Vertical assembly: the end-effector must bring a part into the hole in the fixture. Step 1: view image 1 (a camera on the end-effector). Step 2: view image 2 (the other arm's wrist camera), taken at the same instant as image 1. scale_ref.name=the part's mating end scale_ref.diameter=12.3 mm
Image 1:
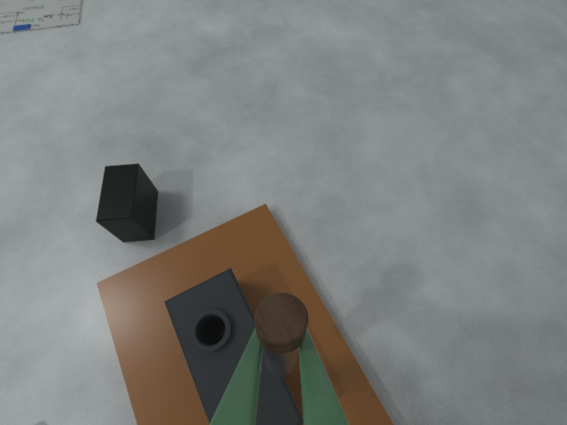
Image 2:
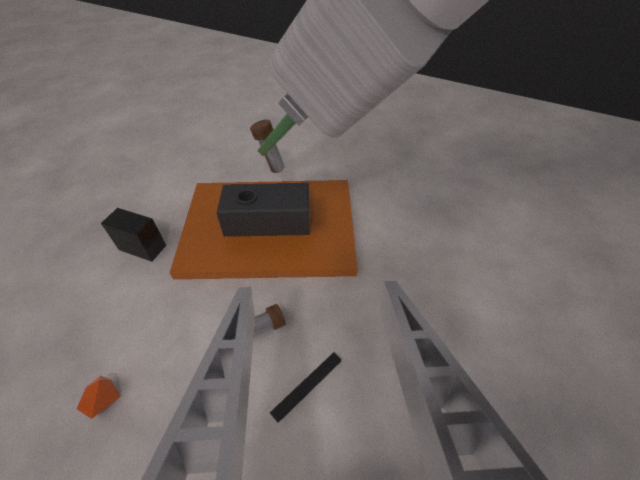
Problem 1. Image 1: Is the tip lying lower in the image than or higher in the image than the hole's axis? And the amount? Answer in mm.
Lower, 12.1 mm
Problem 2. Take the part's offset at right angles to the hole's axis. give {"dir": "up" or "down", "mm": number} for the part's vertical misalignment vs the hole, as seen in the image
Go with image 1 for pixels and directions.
{"dir": "down", "mm": 12.1}
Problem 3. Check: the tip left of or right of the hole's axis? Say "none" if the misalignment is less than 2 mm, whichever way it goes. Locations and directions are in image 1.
Right
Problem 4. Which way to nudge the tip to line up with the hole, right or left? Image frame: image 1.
Left
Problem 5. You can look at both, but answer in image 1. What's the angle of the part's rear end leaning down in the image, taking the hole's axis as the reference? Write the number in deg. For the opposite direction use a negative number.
-18
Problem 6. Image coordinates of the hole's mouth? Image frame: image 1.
(210, 329)
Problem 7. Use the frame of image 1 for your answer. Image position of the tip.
(280, 360)
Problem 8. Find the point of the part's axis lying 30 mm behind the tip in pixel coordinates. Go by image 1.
(281, 329)
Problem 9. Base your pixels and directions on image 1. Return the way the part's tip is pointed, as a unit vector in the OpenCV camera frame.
[-0.01, 0.69, 0.73]
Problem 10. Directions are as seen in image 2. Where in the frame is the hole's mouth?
(246, 195)
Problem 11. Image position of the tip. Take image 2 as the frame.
(278, 169)
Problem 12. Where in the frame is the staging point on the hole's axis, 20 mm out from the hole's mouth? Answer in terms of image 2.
(241, 175)
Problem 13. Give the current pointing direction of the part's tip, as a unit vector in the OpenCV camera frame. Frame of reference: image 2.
[0.29, 0.72, 0.63]
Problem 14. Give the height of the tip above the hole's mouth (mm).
8.1 mm
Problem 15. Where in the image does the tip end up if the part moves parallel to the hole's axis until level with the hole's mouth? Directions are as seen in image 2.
(279, 177)
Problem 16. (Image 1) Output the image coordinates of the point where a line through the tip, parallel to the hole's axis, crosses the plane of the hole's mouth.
(280, 360)
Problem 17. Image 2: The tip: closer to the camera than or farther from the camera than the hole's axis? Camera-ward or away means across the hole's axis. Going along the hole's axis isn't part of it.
Farther
